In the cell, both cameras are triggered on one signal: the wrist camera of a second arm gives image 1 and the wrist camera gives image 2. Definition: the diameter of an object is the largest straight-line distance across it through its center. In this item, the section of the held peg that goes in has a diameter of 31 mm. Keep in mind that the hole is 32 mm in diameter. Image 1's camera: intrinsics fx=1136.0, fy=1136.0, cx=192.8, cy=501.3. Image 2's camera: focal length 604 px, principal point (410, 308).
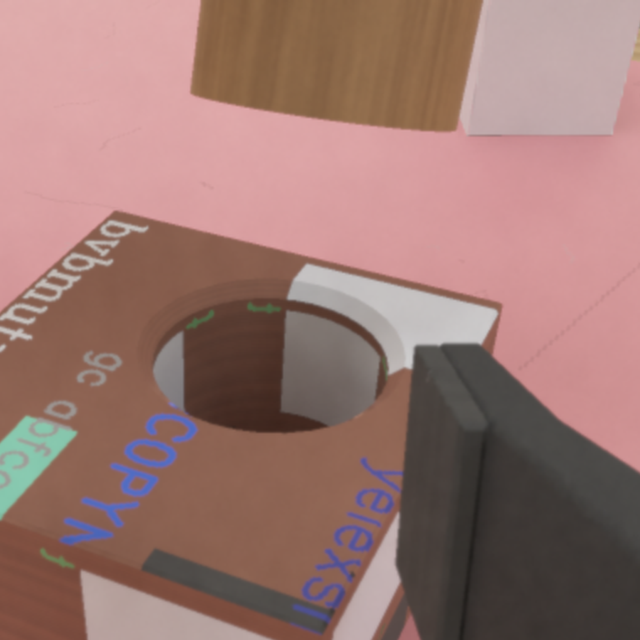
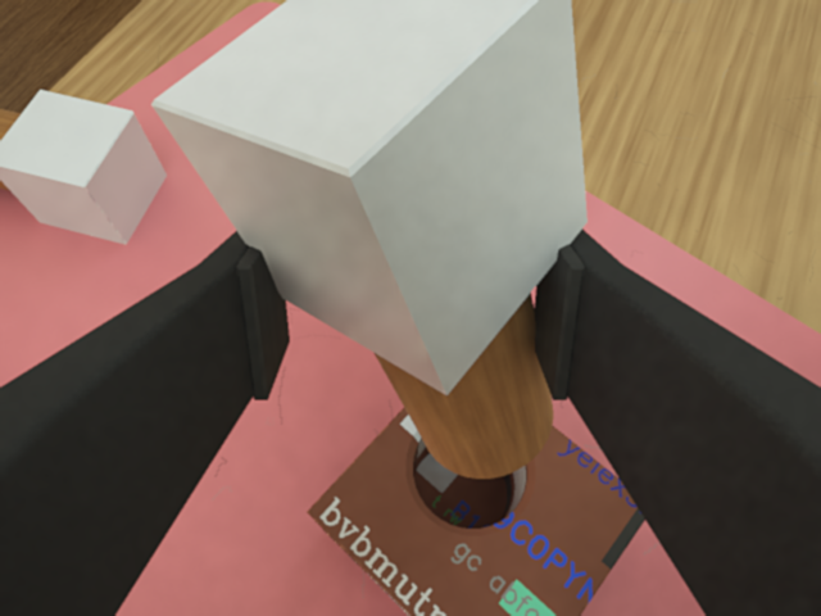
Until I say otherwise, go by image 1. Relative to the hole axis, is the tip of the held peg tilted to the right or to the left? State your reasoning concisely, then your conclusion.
Tip at (322, 110)
10 mm back along its center line: (337, 17)
If it were straight, that would be at (328, 22)
The difference has a component of 9.1 px to the right
At about 9.03 px/mm, that's 9.1 / 9.03 = 1.0 mm
Its top leans asin(1.0 / 10) = 6° that way, so its tip points to the left
Final answer: left

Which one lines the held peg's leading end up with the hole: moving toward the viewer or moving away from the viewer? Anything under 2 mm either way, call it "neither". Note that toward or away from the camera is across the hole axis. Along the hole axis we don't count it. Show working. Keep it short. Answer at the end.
Image 1: tip at (322, 110), hole at (270, 349)
Image 2: tip at (485, 414), hole at (470, 466)
Let g be the gap along the axis, d the offset away from image 1's camera, and s the offset to the right in image 1
s ≈ 4.7 mm
In image 1 it looks 27.6 mm out along the axis: 0.82 g + 0.57 d - 0.01 s = 27.6
In image 2 it looks -2.0 mm across the axis (right is positive): -0.99 d - 0.11 s = -2.0
Solving: g = 32.7 mm, d = 1.5 mm
Final answer: neither

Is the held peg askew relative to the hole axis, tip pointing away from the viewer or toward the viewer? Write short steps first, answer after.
If it were straight, the held peg would be seen about 67° from end-on
It's seen about 87° from end-on
Its top leans 87 - 67 = 20° away from the viewer, so its tip points toward the viewer
Final answer: toward
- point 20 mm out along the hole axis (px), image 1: (276, 214)
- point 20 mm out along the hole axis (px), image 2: (478, 449)
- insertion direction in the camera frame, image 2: [-0.01, 0.45, 0.89]
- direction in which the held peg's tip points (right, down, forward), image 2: [0.27, 0.61, 0.74]
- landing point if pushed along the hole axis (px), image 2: (471, 449)
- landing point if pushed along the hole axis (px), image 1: (305, 345)

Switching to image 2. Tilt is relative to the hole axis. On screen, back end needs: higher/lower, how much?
Lower, 12°

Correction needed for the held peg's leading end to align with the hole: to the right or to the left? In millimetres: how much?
left, 0.3 mm

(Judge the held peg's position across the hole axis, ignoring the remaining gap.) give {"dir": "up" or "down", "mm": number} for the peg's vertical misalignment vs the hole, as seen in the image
{"dir": "up", "mm": 4.9}

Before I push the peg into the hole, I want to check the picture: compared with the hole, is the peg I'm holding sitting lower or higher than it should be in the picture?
higher
